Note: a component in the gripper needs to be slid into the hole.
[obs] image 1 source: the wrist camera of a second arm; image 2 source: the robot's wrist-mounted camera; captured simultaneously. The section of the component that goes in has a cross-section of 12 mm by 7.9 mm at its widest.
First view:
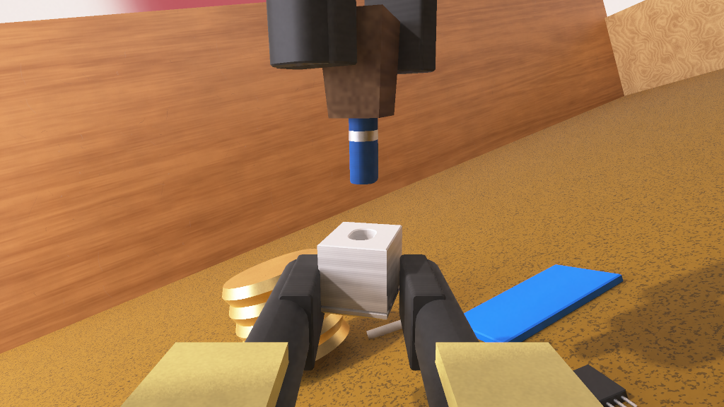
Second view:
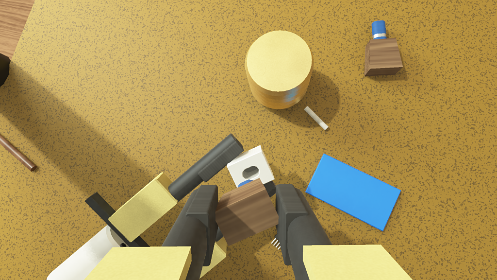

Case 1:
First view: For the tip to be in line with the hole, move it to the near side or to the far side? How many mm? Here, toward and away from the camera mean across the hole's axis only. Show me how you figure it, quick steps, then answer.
The first view: tip at (364, 181), hole at (362, 234)
The second view: tip at (246, 186), hole at (250, 173)
Let g be the gap along the axis, d the offset away from the first view's camera, and s the offset to the right in the first view
s ≈ 1.0 mm
In the first view it looks 16.8 mm out along the axis: 0.95 g + 0.31 d = 16.8
In the second view it looks -2.9 mm across the axis (right is positive): 0.79 d + 0.62 s = -2.9
Solving: g = 19.1 mm, d = -4.5 mm
Answer: 4.5 mm to the far side
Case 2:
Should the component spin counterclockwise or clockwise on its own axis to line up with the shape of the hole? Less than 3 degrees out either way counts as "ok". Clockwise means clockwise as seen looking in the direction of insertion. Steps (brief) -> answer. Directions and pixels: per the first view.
Across its tip, its midline runs from (353, 180) to (376, 181)
Matched to the hole, that would run from (353, 180) to (375, 181)
So it's rolled about 0°
Answer: ok
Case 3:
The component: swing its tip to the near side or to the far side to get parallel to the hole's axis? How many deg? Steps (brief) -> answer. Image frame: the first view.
If it were straight, the component would be seen about 79° from end-on
It's seen about 79° from end-on
Its tail end leans 79 - 79 = 0°
Answer: 0 degrees
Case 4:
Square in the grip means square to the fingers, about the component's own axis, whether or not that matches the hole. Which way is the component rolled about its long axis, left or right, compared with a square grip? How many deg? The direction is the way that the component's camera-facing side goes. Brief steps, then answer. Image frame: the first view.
Across its tip, its midline runs from (353, 180) to (376, 181)
Square in the fingers, that would run from (355, 179) to (373, 182)
So it's rolled about 25° right
Answer: 25 degrees right
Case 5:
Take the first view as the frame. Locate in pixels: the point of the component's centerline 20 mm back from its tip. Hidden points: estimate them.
(363, 116)
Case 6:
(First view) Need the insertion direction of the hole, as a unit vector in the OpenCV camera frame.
[0.02, 0.97, 0.24]
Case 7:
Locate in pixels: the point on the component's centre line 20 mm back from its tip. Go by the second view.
(246, 197)
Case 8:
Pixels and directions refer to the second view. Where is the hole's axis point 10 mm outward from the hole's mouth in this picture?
(250, 177)
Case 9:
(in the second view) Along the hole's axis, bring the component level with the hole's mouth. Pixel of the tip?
(246, 178)
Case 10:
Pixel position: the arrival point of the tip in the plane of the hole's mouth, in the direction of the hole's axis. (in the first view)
(365, 238)
